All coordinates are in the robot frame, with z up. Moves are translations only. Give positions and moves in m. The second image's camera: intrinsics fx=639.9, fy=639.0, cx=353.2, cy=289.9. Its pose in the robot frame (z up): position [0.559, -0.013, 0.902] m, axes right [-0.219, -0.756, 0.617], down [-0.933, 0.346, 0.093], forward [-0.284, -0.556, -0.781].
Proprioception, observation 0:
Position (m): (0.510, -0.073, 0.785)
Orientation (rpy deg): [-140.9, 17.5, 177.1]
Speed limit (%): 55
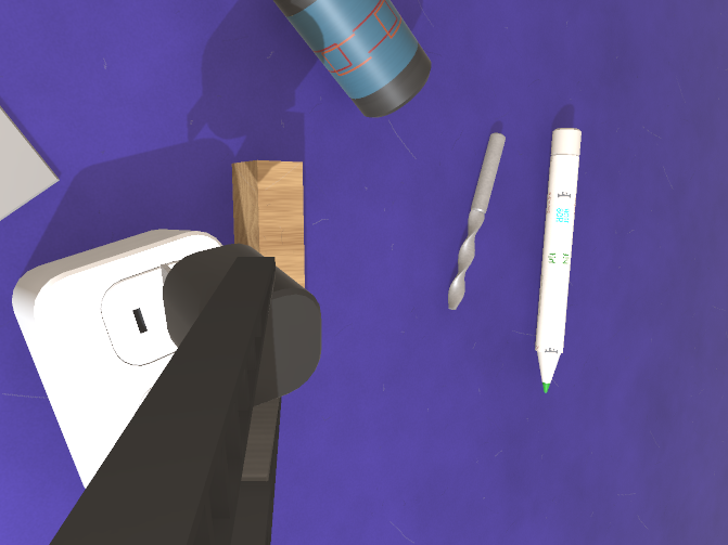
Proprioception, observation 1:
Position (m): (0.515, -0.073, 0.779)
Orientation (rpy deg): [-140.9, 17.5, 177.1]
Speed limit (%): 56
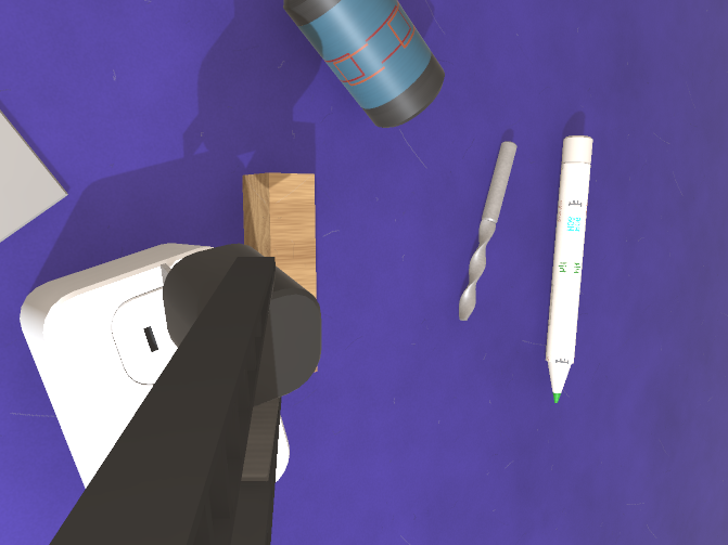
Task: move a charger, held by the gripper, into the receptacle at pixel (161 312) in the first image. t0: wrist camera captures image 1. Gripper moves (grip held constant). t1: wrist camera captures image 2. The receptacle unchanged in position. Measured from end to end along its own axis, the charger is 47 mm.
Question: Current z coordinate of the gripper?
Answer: 0.779
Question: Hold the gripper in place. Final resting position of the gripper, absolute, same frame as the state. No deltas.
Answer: (0.515, -0.073, 0.779)
